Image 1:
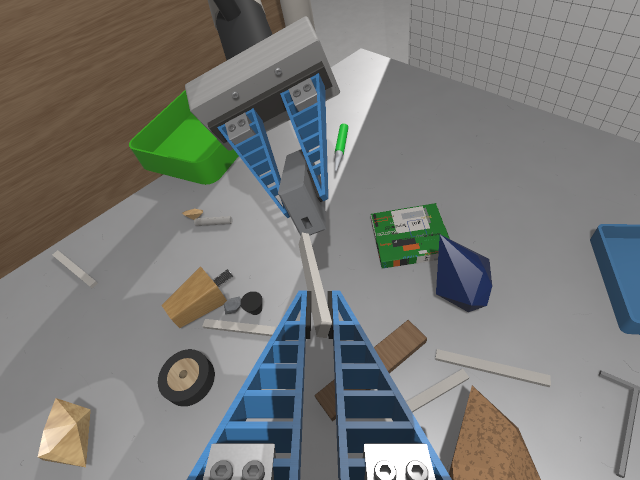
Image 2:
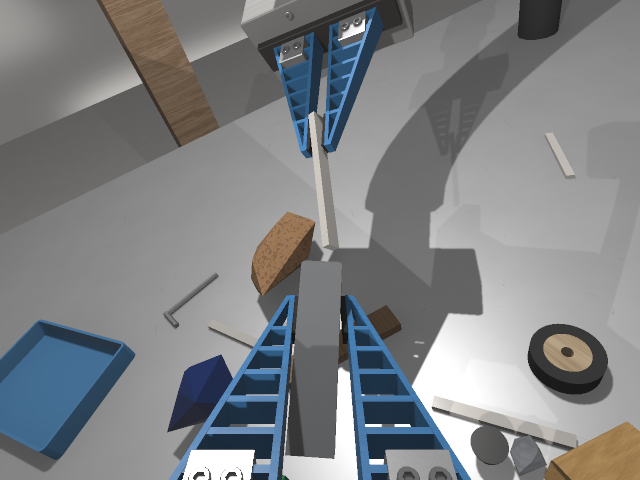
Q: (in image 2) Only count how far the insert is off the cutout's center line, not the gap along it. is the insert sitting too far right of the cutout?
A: yes
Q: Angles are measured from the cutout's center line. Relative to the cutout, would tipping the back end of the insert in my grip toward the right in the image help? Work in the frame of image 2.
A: Yes
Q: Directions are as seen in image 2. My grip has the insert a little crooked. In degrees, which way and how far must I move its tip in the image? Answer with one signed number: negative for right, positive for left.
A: 8.9°
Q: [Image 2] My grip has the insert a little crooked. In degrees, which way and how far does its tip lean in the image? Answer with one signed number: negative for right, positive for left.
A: -8.9°
